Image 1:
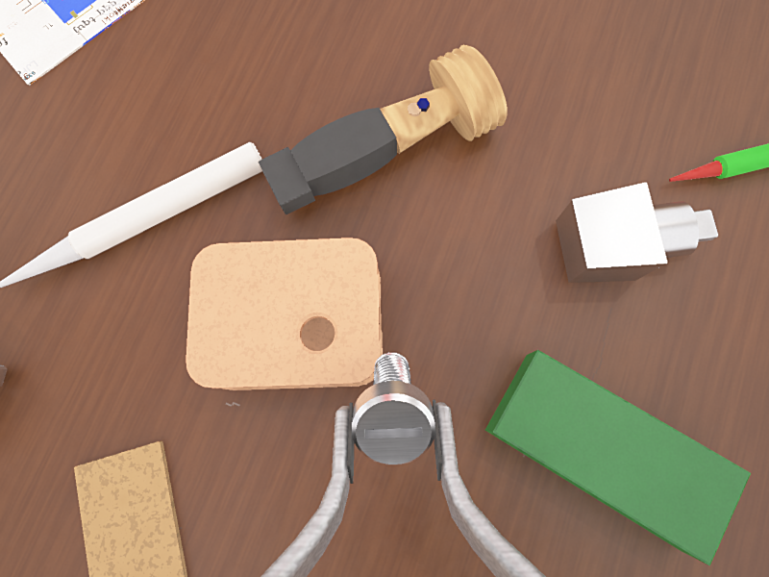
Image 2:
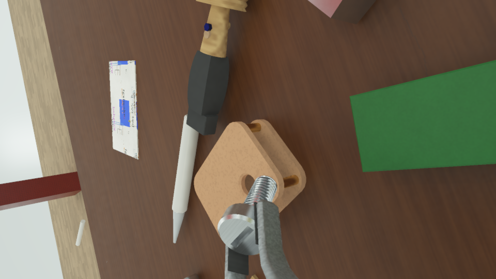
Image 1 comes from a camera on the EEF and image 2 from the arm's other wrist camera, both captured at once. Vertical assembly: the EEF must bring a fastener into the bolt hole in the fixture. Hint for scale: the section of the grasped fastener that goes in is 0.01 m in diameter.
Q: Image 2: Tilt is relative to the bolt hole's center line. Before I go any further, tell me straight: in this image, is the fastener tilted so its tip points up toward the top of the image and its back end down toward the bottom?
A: Yes
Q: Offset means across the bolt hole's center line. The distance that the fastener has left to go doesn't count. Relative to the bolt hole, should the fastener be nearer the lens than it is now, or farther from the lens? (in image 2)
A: Farther
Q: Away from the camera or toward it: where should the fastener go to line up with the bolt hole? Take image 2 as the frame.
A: Away from it
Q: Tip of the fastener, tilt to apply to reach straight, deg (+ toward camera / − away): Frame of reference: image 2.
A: 16°
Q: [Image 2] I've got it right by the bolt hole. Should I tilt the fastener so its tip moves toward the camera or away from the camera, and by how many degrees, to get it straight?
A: Tip toward the camera, 16°
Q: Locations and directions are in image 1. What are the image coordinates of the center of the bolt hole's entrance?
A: (316, 333)
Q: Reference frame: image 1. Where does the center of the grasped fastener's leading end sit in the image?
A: (391, 367)
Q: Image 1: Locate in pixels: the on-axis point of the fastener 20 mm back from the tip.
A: (392, 406)
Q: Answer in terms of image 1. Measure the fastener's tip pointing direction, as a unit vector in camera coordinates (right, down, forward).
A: [0.00, -0.33, 0.94]
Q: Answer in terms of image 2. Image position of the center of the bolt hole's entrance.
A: (247, 185)
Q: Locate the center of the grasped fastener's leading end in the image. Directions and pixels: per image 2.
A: (266, 184)
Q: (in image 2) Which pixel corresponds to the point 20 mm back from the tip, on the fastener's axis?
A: (251, 216)
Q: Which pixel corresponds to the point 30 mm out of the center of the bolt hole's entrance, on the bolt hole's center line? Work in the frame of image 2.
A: (198, 199)
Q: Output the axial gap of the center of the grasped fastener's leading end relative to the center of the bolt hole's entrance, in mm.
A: 12.8
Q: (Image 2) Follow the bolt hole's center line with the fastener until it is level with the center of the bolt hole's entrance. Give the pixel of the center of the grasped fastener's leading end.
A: (285, 178)
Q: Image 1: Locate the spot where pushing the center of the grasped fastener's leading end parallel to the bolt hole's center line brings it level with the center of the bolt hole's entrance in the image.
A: (392, 370)
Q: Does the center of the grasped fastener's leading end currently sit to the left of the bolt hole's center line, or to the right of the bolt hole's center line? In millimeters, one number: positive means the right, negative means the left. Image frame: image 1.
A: 23.7
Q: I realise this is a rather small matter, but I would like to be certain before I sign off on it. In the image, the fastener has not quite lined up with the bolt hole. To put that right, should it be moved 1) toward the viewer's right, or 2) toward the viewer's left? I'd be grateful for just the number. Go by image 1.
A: 2
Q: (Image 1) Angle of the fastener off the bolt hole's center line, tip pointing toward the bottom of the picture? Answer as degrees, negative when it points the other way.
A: -33
